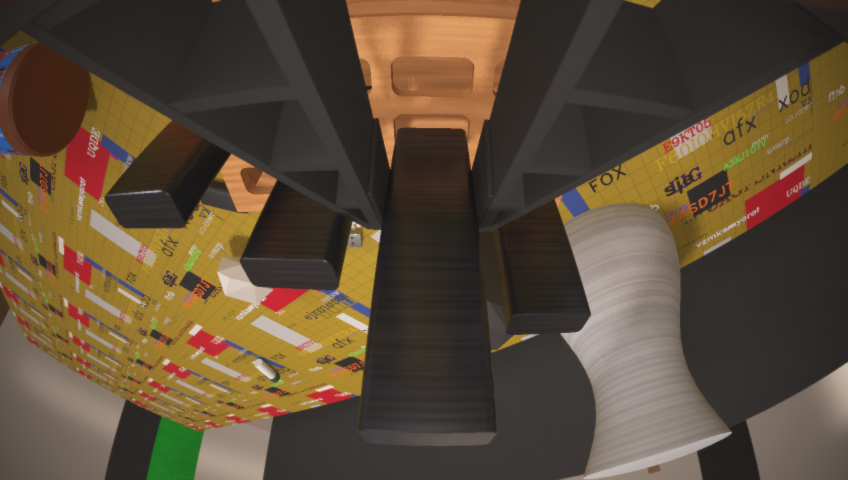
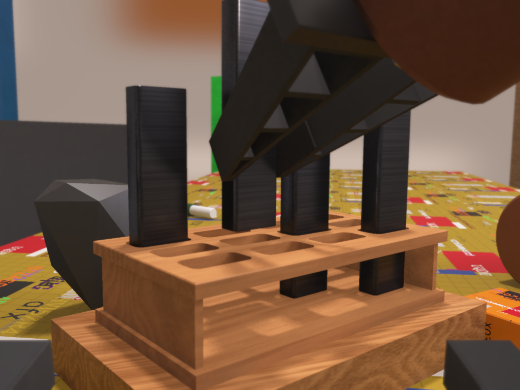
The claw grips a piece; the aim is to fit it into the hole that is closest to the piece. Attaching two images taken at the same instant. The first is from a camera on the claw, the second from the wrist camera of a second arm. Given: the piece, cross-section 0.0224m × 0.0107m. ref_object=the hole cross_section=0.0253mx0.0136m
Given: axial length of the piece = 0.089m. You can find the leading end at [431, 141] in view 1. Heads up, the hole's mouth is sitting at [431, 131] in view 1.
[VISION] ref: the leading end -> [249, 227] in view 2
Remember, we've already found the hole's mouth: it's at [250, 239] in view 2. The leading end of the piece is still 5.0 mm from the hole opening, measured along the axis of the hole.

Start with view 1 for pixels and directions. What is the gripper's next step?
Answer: It's lined up and straight, so slide it straight in.
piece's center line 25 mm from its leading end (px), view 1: [430, 189]
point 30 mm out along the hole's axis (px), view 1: [431, 186]
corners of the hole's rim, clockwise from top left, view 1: [392, 113], [470, 114], [467, 149], [394, 148]
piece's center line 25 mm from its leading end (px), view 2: [249, 166]
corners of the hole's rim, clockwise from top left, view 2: [215, 240], [263, 233], [284, 238], [235, 246]
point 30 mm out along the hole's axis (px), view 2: [250, 166]
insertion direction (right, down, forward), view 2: [-0.01, 0.99, 0.12]
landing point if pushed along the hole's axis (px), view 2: [249, 238]
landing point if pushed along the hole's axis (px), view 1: [431, 134]

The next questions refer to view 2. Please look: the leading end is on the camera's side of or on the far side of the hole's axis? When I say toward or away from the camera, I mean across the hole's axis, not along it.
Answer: far side
